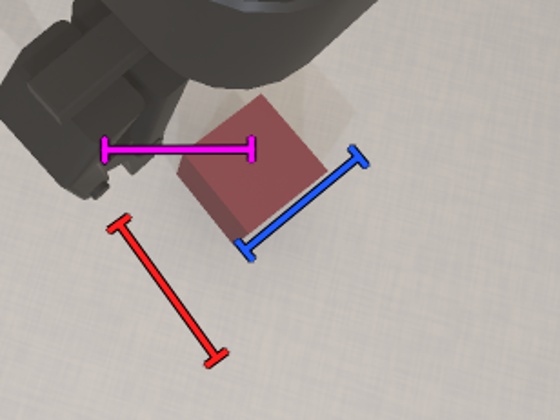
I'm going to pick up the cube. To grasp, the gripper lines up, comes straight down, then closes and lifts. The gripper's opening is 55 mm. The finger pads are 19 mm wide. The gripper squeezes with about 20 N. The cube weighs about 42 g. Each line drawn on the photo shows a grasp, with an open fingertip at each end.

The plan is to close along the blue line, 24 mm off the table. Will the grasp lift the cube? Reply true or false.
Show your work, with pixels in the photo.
Open fingertips: (244, 250) and (358, 156)
Way in: clear.
The fingers overlap it by 12 mm from their tips.
Width at the pads: 35 mm
Once gripped, the pads press on it head-on.
Weight: about 42 g
Center of mass: (247, 172), 16 mm horizontally from the middle of where it's gripped
The pads can hold that.
Answer: true
